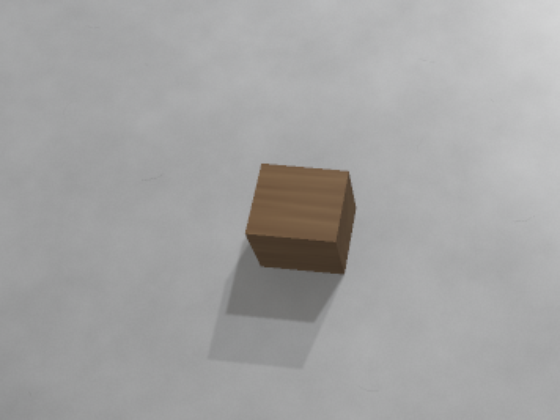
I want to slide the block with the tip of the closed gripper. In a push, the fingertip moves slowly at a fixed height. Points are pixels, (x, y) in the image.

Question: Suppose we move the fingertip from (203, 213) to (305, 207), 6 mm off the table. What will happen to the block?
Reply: It slides, and turns clockwise by about 25° (seen from above).
